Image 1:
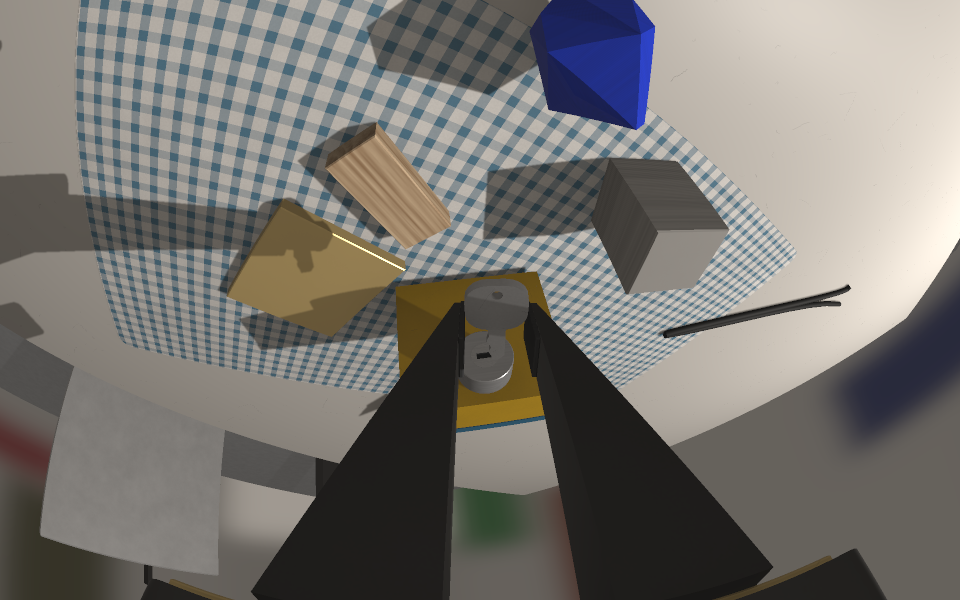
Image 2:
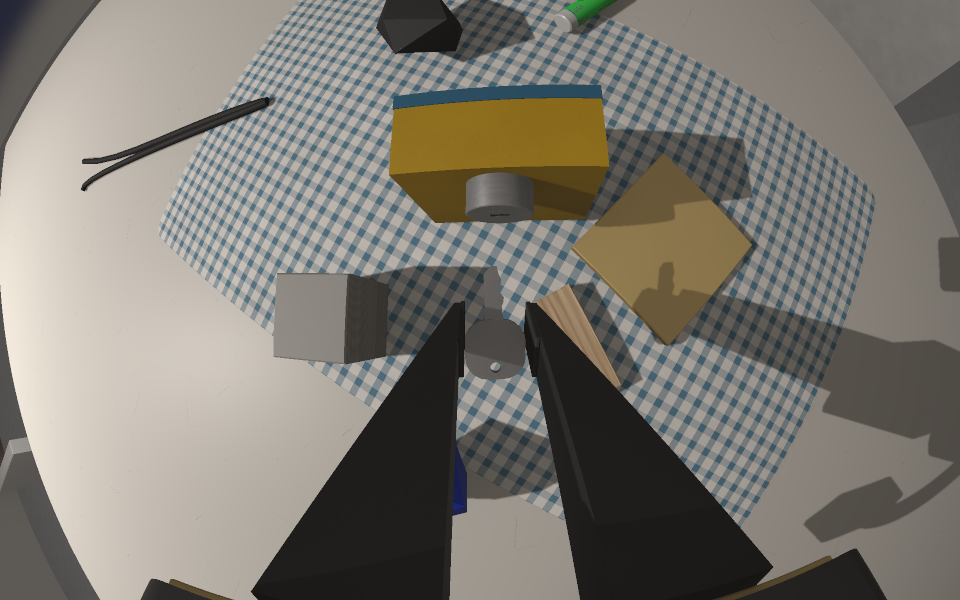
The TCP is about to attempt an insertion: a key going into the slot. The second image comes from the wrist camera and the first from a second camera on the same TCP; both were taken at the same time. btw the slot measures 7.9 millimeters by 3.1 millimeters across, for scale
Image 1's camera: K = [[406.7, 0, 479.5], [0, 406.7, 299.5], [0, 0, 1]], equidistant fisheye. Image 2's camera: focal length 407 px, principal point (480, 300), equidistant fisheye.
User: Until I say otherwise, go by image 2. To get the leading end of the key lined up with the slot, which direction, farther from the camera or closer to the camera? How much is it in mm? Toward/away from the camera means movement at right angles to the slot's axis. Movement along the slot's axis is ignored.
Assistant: 14.4 mm farther
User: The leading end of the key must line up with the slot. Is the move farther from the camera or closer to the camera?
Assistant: farther
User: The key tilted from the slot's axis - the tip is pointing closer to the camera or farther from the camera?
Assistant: closer
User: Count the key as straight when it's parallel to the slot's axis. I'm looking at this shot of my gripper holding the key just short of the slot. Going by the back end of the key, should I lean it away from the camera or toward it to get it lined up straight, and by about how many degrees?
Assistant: Toward the camera, 7°
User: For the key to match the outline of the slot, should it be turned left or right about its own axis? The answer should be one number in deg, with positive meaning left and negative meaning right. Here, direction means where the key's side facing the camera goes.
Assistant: 8
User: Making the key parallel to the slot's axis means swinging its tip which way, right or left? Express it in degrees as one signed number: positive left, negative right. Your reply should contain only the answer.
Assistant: -1
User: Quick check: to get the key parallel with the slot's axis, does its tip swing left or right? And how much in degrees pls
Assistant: 1 deg right
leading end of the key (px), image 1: (495, 357)
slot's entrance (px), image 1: (484, 355)
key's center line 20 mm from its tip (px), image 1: (495, 325)
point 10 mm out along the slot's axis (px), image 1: (485, 344)
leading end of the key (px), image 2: (493, 266)
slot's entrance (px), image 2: (499, 215)
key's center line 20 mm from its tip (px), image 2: (494, 319)
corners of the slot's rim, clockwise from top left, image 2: (490, 214), (509, 213), (509, 215), (490, 216)
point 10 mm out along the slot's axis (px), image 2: (500, 238)
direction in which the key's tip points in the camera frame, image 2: [-0.02, -1.00, -0.06]
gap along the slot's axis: 23.6 mm
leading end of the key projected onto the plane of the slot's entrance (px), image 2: (493, 205)
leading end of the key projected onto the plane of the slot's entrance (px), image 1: (492, 381)
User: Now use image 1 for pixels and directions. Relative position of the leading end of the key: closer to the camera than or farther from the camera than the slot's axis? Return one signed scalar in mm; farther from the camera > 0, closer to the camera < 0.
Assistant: -13.9
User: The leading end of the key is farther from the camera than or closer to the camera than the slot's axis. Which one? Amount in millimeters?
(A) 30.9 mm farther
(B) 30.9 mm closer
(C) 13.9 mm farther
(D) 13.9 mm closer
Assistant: D
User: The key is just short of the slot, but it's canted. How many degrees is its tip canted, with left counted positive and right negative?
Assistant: -2°
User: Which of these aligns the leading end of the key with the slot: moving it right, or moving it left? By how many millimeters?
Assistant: 4.6 mm left
